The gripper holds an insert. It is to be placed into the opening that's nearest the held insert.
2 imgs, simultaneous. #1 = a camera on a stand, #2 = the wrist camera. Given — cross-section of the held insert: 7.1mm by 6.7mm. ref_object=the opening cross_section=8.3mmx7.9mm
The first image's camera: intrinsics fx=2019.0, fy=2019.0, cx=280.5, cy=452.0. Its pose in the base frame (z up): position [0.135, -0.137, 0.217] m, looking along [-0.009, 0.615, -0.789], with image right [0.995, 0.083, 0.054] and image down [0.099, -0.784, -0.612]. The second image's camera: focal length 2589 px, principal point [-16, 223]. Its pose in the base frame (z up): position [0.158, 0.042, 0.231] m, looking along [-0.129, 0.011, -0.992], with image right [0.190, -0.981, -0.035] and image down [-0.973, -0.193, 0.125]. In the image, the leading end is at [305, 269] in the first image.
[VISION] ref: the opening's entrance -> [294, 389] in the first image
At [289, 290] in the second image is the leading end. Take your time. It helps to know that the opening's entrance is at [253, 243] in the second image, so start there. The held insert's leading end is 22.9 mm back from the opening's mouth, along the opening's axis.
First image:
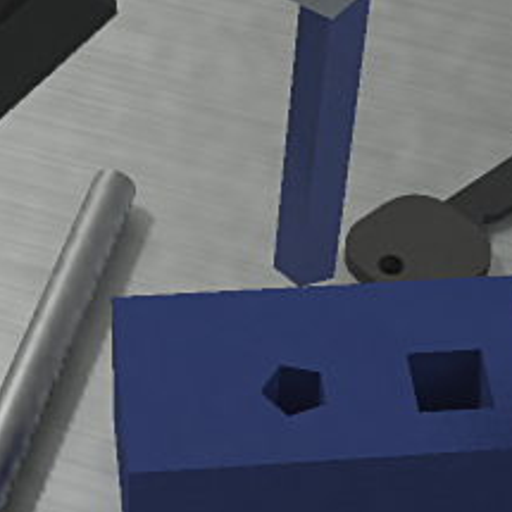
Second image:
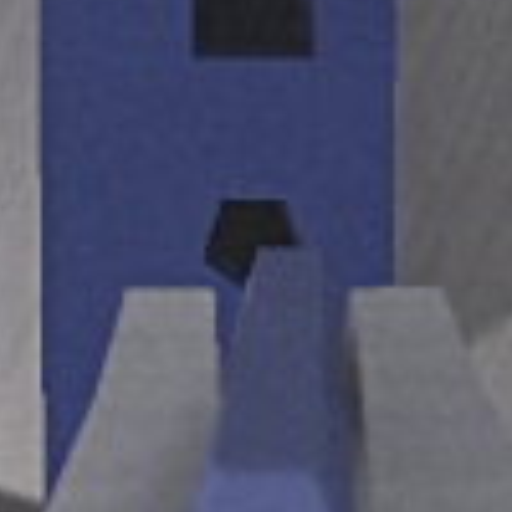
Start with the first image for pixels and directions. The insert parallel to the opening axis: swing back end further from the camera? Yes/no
No

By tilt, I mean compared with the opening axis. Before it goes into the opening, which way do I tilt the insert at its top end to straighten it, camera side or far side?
Camera side

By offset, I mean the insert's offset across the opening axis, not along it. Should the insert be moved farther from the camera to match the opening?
Yes

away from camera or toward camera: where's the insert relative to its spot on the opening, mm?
toward camera, 1.1 mm

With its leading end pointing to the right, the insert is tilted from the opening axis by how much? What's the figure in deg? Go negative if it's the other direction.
-1

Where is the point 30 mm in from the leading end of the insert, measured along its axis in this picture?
[330, 52]

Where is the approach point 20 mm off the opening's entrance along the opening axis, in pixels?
[305, 279]

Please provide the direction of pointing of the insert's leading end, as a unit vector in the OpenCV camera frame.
[-0.08, 0.68, 0.73]

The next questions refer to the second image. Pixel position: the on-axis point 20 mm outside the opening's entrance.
[272, 280]

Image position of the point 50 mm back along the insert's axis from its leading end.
[280, 401]

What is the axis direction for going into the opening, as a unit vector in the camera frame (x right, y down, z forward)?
[0.04, -0.12, 0.99]

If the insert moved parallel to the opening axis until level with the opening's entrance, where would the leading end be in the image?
[266, 247]

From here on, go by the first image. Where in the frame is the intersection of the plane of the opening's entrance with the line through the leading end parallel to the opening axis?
[293, 396]
